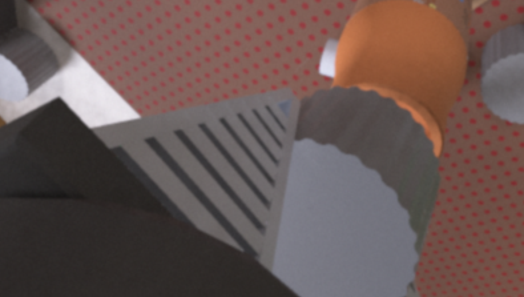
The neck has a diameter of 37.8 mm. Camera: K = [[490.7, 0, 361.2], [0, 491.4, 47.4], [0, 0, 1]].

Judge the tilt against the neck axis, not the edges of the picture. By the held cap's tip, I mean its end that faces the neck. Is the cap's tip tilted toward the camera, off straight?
No.
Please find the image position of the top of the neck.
(379, 136)
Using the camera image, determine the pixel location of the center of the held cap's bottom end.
(355, 165)
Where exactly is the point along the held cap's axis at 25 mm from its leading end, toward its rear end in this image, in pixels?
(317, 227)
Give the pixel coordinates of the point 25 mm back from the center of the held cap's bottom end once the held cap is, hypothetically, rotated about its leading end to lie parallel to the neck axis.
(327, 252)
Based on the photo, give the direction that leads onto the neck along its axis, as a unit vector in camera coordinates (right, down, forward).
[0.22, -0.53, 0.82]
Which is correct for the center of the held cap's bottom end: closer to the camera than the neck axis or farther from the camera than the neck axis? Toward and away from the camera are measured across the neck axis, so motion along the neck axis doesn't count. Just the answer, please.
Closer
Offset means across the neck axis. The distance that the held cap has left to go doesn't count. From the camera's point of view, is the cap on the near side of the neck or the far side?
The near side.
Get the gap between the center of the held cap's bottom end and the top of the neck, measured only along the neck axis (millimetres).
20.7 mm
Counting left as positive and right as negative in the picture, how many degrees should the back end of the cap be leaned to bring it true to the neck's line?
-8°
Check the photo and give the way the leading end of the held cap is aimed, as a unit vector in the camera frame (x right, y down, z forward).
[0.30, -0.29, 0.91]
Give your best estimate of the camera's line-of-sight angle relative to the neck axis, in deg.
44 degrees
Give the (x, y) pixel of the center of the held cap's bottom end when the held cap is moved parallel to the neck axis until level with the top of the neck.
(372, 112)
